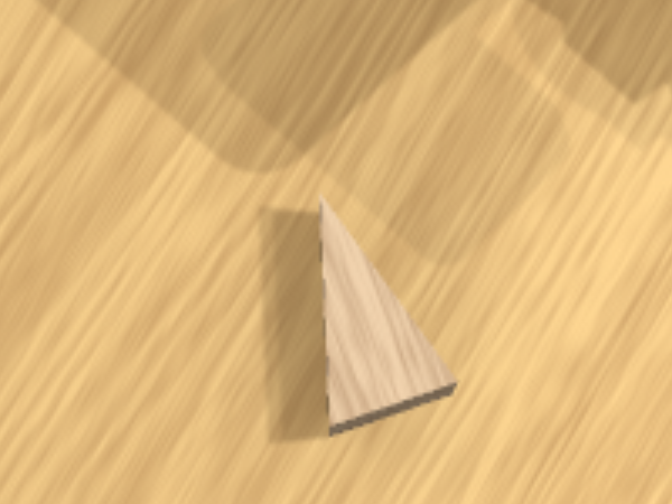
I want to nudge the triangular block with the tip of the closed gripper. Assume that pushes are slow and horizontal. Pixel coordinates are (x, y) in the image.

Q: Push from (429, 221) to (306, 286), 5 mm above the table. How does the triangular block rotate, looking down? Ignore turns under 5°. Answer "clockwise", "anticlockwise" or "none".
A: anticlockwise
